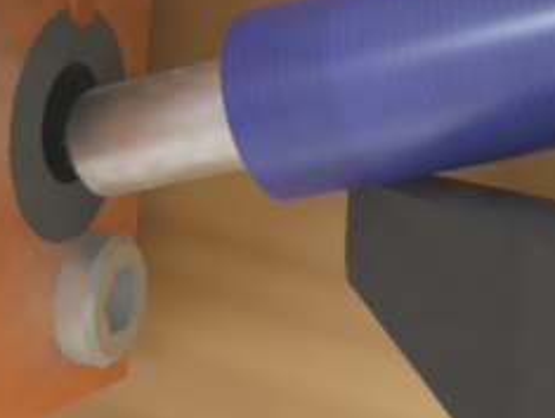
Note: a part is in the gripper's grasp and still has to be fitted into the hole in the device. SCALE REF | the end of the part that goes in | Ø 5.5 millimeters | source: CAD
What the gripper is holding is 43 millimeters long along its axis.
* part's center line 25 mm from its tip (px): (547, 40)
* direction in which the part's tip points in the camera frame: [-0.84, 0.26, 0.48]
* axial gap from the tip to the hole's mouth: 0.7 mm

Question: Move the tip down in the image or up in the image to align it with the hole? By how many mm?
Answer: up, 1.1 mm

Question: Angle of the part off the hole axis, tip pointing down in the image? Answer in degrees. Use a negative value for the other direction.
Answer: 16.0

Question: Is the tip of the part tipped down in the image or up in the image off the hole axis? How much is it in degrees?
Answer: down, 16.0 deg
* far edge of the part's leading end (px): (108, 146)
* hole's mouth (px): (71, 122)

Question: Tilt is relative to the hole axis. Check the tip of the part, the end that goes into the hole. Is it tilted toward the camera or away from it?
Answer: Away from it

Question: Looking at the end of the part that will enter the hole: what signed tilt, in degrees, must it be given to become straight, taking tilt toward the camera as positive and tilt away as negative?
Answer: 8.0°
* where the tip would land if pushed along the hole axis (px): (75, 144)
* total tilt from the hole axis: 17.8 deg
